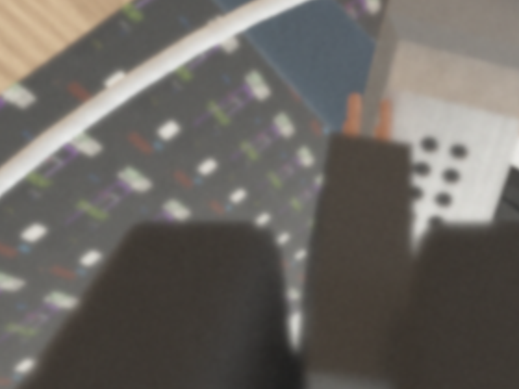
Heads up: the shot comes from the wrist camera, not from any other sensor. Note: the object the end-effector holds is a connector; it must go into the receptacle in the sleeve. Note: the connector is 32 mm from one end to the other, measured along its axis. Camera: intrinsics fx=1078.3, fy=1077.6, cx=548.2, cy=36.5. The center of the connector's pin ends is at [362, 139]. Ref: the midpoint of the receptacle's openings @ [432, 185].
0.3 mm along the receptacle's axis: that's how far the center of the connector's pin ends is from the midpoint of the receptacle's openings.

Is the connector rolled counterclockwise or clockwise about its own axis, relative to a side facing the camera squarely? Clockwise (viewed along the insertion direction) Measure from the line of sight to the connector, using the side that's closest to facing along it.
clockwise
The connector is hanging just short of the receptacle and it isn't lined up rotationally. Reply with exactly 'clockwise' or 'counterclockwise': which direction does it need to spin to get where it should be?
clockwise
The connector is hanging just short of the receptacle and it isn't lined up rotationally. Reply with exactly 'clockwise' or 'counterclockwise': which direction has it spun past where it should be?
counterclockwise
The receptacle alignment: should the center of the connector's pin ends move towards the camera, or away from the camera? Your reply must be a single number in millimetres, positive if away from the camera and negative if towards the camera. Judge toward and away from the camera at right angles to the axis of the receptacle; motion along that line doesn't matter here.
3.6
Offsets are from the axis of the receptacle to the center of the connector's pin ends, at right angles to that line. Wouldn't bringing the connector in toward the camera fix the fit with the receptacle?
No
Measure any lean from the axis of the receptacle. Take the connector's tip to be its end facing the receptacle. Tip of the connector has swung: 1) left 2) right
1
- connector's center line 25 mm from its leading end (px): [348, 365]
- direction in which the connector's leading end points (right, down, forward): [-0.12, -0.48, 0.87]
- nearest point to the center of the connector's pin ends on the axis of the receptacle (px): [432, 187]
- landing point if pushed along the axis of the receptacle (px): [363, 137]
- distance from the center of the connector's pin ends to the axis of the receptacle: 7.3 mm
